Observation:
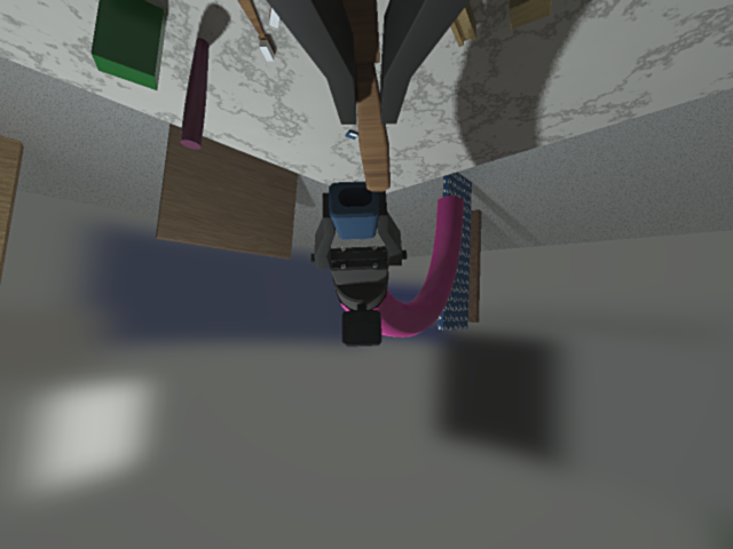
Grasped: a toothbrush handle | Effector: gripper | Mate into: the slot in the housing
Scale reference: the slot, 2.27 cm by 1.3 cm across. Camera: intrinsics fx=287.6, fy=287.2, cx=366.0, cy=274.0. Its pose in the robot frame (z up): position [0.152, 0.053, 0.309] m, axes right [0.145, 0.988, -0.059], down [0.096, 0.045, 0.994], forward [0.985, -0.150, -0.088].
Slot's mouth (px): (355, 197)
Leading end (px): (379, 189)
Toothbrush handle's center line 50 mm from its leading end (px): (372, 133)
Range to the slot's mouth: 19.6 cm
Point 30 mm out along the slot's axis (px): (353, 176)
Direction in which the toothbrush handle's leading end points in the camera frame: [0.10, 0.24, 0.96]
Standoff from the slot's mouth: 5.4 mm
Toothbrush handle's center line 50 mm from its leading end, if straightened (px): (383, 146)
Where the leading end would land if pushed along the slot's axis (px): (378, 192)
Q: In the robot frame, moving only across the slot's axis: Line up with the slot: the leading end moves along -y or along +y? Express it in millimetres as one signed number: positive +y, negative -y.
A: -15.1
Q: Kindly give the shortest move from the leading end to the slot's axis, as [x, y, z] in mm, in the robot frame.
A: [-2.3, -15.1, 4.0]
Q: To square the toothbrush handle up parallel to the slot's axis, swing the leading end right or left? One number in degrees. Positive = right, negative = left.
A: -6.0
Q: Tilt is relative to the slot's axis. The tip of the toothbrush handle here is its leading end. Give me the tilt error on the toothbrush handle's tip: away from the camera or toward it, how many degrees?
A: Toward the camera, 8.1°
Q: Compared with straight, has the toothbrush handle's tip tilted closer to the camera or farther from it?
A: Closer to the camera.
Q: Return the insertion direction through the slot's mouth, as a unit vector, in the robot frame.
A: [0.99, -0.15, 0.02]
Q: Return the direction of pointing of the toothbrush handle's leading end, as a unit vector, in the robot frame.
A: [0.99, -0.03, 0.15]
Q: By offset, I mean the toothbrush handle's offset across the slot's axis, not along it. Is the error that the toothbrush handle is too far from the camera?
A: Yes
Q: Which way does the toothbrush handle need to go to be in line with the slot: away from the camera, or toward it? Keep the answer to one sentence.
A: It needs to go toward the camera.
